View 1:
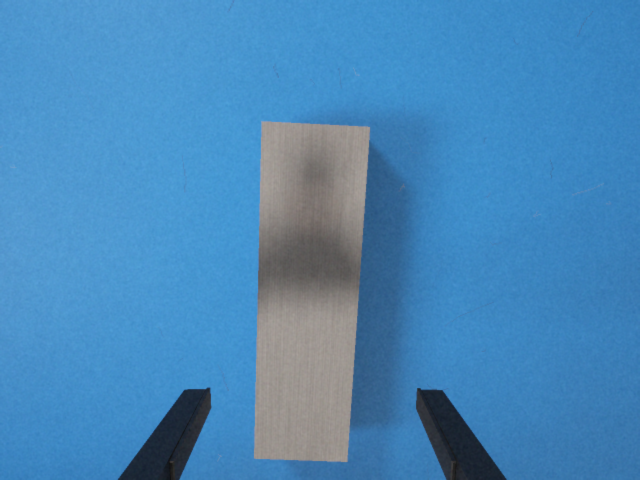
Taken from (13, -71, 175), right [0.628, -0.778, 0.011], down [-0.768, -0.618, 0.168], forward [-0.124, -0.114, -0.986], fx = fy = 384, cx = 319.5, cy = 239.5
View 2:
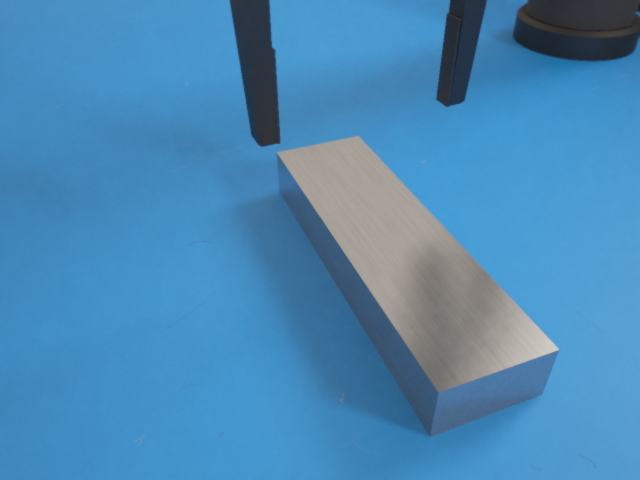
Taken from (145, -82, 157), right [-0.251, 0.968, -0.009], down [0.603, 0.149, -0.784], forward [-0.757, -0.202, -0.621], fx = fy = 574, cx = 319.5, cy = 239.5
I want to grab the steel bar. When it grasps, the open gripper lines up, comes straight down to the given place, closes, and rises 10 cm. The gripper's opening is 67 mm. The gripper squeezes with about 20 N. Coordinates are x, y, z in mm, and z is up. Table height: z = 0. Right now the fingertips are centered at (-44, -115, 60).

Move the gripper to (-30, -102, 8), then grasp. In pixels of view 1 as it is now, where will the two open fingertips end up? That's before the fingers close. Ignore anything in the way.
(235, 292) and (383, 293)

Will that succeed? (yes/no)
yes
